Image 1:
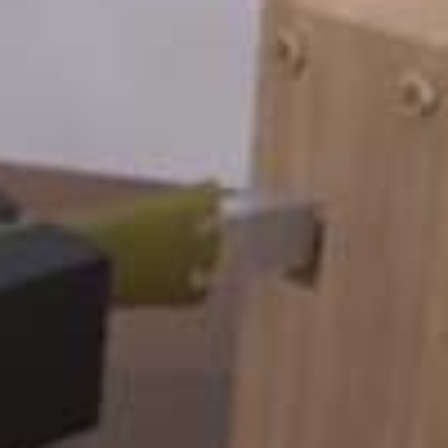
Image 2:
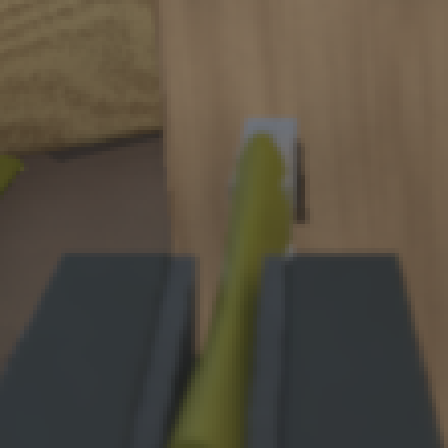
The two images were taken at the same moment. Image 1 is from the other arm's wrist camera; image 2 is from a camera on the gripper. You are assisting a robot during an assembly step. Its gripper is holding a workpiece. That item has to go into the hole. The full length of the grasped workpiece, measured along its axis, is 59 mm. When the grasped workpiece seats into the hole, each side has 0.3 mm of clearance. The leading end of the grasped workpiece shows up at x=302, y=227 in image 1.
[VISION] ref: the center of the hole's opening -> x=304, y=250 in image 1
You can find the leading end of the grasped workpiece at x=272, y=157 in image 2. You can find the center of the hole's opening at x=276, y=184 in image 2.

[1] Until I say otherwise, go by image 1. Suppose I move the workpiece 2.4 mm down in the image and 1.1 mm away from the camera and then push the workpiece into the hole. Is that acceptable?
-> No. Tilt the workpiece's rear end 4° down in the image, pivoting on its tip. Roll it 3° counterclockwise, as seen from its rear end. Then make that move, and guide it straight in.
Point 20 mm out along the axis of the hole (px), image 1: x=161, y=289
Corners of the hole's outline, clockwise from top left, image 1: x=290, y=208, x=324, y=222, x=317, y=292, x=285, y=278
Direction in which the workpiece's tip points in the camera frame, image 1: [0.71, -0.19, 0.68]
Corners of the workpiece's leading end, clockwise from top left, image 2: x=247, y=117, x=297, y=117, x=297, y=197, x=248, y=197
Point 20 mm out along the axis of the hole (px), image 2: x=267, y=293
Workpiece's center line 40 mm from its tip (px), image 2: x=231, y=377
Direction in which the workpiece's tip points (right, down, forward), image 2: [0.03, -0.15, 0.99]
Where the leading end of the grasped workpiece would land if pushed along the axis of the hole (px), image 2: x=272, y=155
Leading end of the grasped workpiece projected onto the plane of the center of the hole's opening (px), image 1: x=305, y=226
